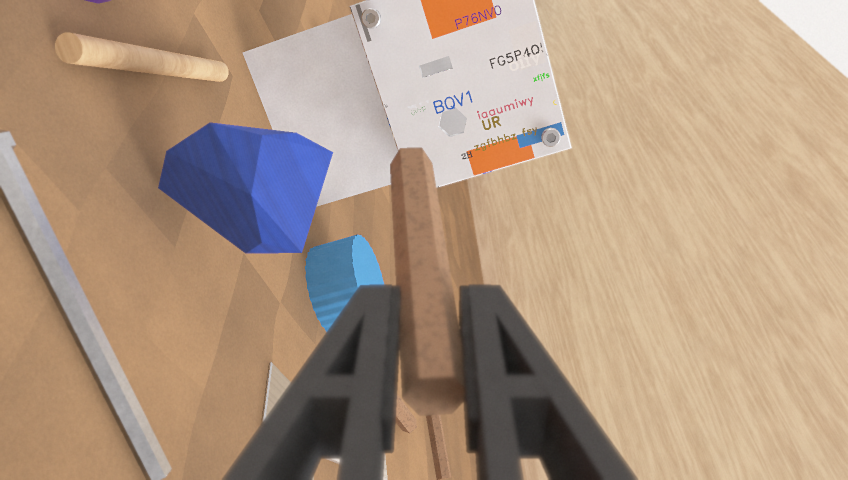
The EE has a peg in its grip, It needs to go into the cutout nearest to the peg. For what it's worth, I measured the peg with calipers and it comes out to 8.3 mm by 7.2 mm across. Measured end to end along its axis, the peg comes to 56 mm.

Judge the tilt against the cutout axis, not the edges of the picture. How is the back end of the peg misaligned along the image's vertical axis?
Tilted down
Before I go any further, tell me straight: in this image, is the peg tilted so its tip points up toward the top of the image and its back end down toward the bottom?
Yes
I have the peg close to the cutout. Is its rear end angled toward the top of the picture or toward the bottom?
Bottom
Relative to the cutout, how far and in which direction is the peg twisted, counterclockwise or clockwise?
It's twisted 18° clockwise.
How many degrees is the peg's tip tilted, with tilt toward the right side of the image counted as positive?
-9°
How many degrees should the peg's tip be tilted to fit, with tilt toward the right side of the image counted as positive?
9°
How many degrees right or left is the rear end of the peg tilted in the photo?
9° right.
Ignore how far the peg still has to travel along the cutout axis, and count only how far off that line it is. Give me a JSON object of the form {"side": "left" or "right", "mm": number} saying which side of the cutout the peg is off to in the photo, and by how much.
{"side": "left", "mm": 4.0}
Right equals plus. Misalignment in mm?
-4.0 mm
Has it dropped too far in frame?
No
